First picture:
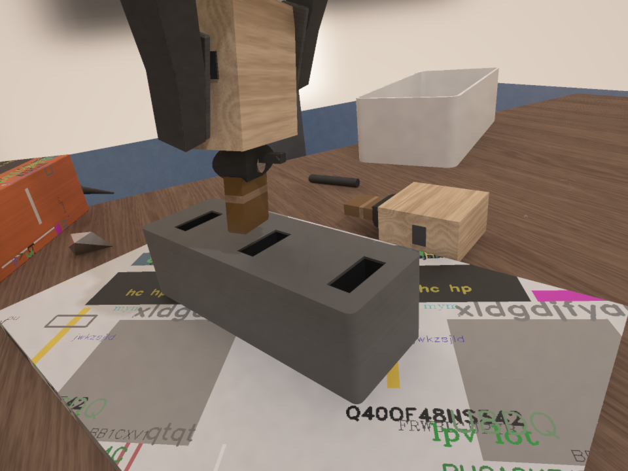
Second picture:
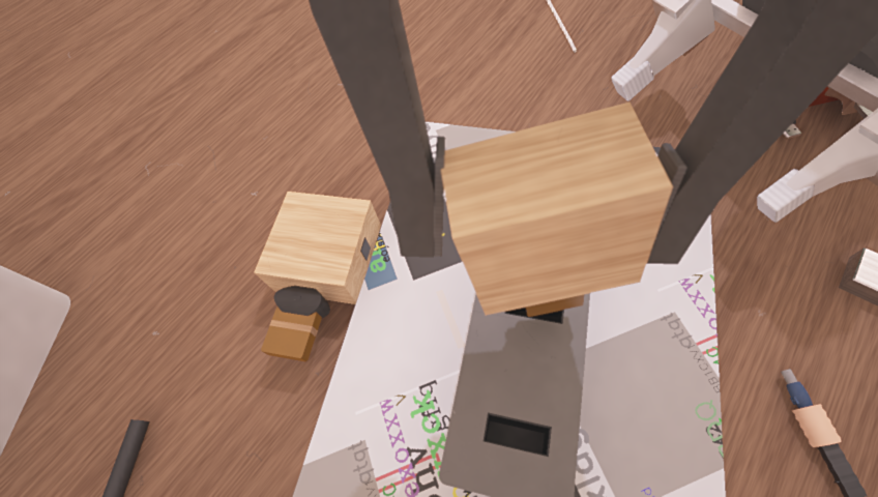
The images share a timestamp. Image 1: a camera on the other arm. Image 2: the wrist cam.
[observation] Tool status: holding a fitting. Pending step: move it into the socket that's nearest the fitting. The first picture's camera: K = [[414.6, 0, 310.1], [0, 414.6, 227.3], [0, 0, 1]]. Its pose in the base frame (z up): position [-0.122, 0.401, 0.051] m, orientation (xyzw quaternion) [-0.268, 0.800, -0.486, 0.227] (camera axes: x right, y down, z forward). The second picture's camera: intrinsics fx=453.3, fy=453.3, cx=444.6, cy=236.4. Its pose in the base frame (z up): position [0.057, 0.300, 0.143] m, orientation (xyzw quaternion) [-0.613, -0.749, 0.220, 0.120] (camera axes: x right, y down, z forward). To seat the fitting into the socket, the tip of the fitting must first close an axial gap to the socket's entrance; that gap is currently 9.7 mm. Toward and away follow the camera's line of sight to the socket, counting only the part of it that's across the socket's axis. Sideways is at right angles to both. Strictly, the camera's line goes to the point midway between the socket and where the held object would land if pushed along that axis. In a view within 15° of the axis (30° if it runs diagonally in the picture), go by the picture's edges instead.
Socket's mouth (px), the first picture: (264, 242)
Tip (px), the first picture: (249, 225)
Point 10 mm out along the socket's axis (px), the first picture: (261, 219)
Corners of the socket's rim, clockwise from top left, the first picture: (239, 250), (275, 230), (289, 234), (252, 255)
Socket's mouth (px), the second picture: (535, 307)
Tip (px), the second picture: (552, 302)
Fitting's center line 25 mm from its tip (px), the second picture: (551, 272)
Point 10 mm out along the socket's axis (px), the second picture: (537, 297)
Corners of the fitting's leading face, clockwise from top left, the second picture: (525, 299), (576, 288), (581, 305), (529, 316)
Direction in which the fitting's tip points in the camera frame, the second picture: [0.22, 0.49, 0.84]
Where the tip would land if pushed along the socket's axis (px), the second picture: (549, 311)
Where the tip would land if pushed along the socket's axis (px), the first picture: (253, 247)

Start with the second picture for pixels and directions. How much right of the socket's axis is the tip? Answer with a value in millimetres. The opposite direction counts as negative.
6

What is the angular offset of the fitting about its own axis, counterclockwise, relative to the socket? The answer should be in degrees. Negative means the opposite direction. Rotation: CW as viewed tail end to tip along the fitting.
20.7

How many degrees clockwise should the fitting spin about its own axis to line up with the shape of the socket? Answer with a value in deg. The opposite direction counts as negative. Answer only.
20.7

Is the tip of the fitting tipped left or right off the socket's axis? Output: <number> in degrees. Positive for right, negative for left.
7.8

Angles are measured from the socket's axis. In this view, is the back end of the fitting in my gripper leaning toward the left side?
Yes

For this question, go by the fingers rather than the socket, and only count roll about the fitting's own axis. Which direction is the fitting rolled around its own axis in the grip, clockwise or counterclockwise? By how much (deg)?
9.2° counterclockwise

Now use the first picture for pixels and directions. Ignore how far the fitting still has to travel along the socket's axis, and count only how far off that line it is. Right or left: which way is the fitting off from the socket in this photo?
It's off to the left.

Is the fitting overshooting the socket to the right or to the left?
left
